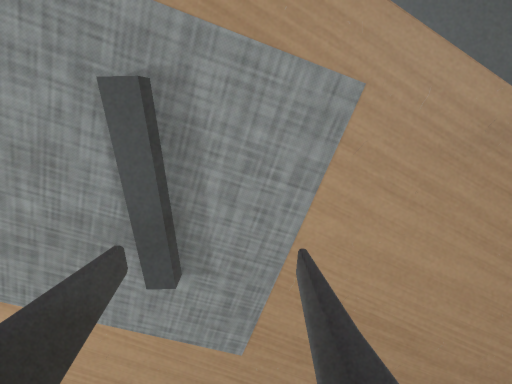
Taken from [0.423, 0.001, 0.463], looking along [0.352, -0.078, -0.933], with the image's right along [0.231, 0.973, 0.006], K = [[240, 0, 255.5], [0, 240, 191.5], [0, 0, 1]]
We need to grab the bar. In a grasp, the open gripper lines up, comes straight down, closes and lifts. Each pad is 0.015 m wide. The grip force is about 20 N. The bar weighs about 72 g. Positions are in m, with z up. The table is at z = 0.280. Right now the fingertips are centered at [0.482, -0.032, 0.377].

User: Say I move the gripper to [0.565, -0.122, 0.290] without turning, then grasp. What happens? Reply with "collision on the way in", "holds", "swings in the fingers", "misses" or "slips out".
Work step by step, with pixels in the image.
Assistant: Open fingertips: [121, 291] and [201, 292]
Their height above the table: 0.010 m
Way in: clear.
Between the pads: nothing. They close 0.004 m to the side of it.
Answer: misses

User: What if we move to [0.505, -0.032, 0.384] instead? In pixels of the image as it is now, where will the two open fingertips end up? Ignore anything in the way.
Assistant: [139, 310] and [308, 312]

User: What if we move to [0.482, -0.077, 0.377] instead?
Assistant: [33, 277] and [199, 280]

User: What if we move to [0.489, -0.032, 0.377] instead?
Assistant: [132, 270] and [299, 273]
